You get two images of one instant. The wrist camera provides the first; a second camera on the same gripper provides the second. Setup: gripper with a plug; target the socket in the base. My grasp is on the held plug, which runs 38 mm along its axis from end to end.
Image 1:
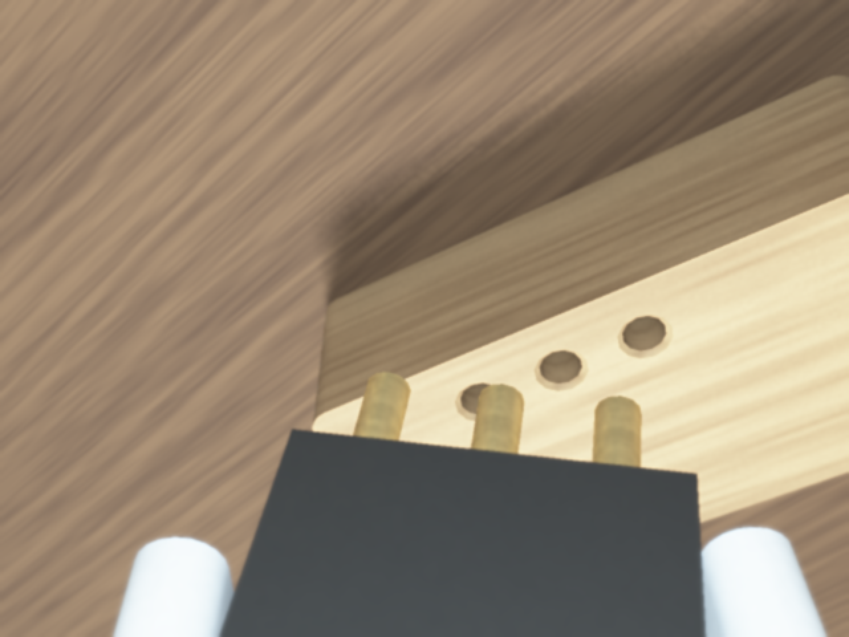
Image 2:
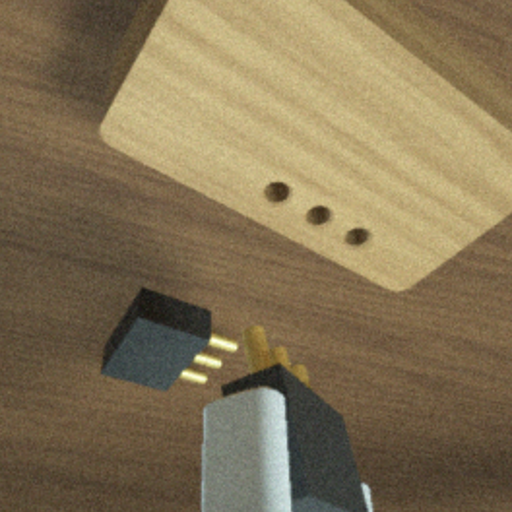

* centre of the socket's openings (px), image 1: [561, 370]
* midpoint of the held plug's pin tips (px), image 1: [501, 399]
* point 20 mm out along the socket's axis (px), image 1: [581, 477]
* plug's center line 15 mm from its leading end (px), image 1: [485, 514]
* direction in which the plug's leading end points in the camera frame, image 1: [0.16, -0.66, 0.73]
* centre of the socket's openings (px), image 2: [318, 217]
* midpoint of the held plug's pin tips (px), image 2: [276, 352]
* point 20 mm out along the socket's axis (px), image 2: [326, 283]
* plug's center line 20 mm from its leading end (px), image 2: [294, 433]
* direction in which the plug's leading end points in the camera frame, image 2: [-0.16, -0.87, 0.47]
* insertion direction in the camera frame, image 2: [-0.01, -0.82, 0.57]
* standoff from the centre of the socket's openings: 25.2 mm
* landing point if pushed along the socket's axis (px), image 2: [271, 270]
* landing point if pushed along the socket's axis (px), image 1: [487, 266]
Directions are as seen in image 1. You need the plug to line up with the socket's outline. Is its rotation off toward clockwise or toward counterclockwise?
It's off toward clockwise.
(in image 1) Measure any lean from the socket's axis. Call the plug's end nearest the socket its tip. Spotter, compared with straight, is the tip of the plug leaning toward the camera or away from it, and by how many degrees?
Toward the camera, 3.2°
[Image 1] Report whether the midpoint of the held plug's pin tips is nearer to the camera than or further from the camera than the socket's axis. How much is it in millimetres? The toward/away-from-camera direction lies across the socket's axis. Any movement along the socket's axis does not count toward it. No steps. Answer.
nearer, 18.5 mm
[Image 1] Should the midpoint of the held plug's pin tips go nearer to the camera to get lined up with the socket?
no
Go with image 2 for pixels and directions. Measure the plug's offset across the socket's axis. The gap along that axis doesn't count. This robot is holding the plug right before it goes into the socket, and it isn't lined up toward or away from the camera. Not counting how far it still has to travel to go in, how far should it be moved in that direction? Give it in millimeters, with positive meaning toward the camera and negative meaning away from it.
+15.7 mm
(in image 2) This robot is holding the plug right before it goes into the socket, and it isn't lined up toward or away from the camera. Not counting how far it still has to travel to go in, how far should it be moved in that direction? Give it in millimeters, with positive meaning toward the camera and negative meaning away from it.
+15.7 mm
